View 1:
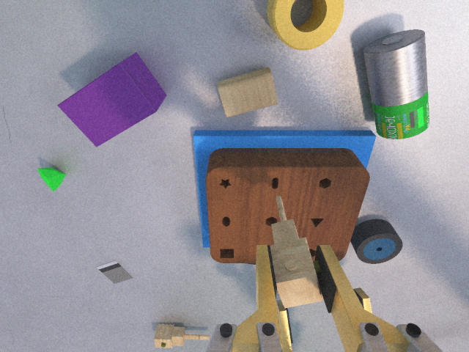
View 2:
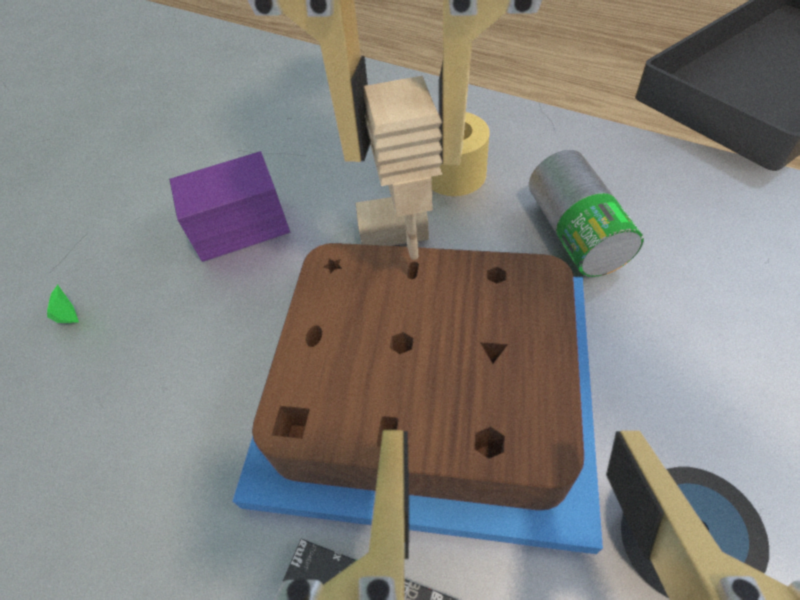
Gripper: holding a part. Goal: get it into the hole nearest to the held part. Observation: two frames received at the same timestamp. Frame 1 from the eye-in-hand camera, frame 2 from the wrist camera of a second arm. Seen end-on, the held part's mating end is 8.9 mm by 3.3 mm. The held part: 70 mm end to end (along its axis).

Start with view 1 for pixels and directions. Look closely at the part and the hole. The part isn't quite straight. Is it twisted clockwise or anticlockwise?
anticlockwise

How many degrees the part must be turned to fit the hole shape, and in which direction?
19° clockwise

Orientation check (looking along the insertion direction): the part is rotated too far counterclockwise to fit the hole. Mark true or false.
True

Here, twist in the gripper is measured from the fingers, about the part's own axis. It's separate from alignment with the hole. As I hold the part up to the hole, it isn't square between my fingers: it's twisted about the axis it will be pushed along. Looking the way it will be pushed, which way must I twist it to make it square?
Clockwise

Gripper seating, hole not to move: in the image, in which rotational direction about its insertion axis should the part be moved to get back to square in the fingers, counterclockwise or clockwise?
Clockwise

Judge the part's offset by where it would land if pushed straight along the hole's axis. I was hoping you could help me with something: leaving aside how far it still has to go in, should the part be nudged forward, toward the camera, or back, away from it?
forward

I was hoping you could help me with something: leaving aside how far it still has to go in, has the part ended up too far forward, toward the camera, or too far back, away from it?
back
